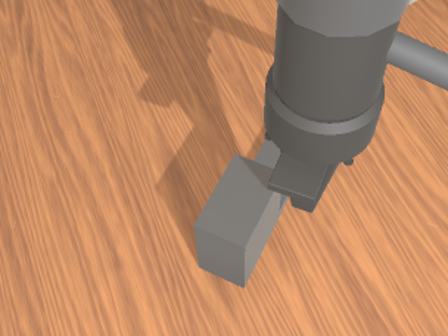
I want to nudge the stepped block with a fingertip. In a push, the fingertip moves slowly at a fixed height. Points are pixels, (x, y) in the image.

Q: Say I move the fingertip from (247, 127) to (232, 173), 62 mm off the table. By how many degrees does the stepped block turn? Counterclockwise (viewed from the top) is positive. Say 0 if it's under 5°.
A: 8
